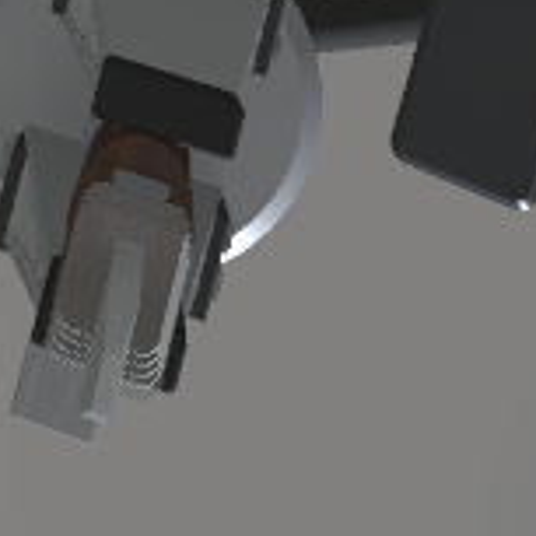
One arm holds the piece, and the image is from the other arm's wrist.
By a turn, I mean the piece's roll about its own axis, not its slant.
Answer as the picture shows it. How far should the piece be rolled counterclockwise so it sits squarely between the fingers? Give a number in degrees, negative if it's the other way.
-1

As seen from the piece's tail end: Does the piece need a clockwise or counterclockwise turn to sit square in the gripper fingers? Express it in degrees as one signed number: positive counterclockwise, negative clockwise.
1
